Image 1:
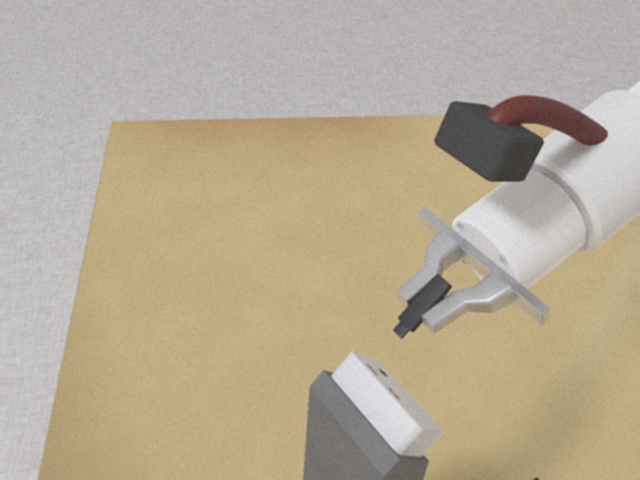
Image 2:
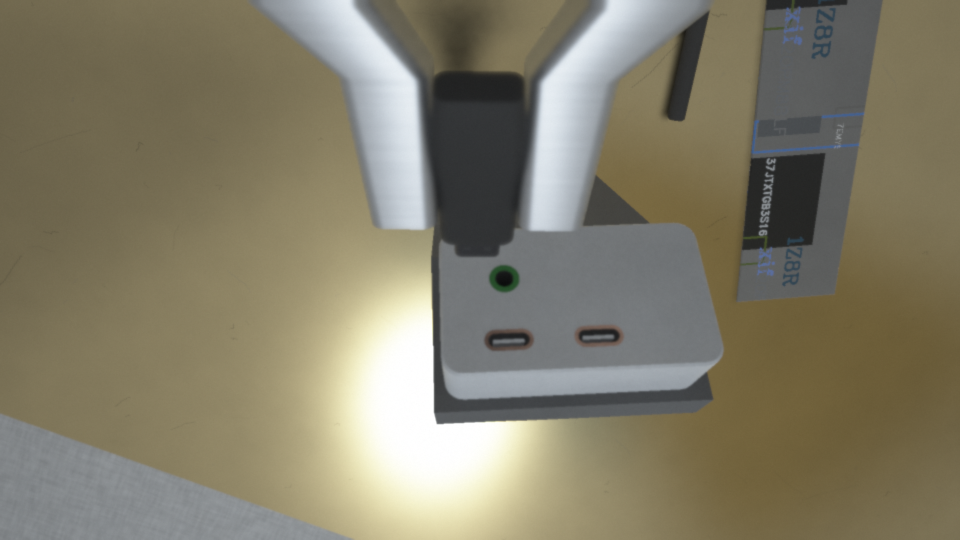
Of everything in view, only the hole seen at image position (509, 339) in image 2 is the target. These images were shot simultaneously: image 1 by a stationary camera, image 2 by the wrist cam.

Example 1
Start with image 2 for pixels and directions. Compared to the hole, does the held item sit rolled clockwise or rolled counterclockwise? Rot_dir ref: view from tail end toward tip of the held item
clockwise

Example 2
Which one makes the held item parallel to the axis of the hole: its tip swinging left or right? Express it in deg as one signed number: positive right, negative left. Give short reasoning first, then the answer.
Tip at (477, 251)
30 mm back along its center line: (478, 147)
If it were straight, that would be at (478, 147)
The difference has a component of 0.1 px left
At about 7.13 px/mm, that's 0.1 / 7.13 = 0.0 mm
Its tail end leans asin(0.0 / 30) = 0° that way
Answer: 0

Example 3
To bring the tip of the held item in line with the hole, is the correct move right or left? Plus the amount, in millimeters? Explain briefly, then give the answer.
Tip at (477, 251), hole at (509, 339)
Gap along the axis ≈ 22.6 mm
Pushed straight in, it lands at (476, 301)
Its miss has a component of 35.5 px left
Scale that way ≈ 4.62 px/mm
Offset = 35.5 / 4.62 = 7.7 mm
Answer: right, 7.7 mm

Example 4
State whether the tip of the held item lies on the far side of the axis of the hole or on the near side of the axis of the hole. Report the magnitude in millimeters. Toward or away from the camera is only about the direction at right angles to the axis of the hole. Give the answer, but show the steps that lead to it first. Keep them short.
Image 2: tip at (477, 251), hole at (509, 339)
Image 1: tip at (397, 334), hole at (371, 369)
Let g be the gap along the axis, d the offset away from image 2's camera, and s the offset to the right in image 2
s ≈ -7.7 mm
In image 2 it looks 15.1 mm out along the axis: 0.35 g + 0.93 d + 0.08 s = 15.1
In image 1 it looks 24.4 mm out along the axis: 0.98 g + 0.18 d - 0.11 s = 24.4
Solving: g = 22.5 mm, d = 8.4 mm
Answer: far side, 8.4 mm

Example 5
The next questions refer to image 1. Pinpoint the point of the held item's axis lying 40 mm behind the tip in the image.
(443, 282)

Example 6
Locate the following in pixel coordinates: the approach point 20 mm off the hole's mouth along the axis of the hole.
(395, 342)

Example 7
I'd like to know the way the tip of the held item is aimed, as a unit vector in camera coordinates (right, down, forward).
[-0.64, 0.76, 0.12]

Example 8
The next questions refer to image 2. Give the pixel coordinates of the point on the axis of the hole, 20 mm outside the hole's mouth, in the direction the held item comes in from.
(515, 301)

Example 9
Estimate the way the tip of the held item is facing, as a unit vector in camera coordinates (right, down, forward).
[-0.01, 0.46, 0.89]

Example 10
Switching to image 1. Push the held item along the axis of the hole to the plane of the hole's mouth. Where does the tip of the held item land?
(371, 363)

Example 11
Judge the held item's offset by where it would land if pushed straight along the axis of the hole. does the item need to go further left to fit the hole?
no
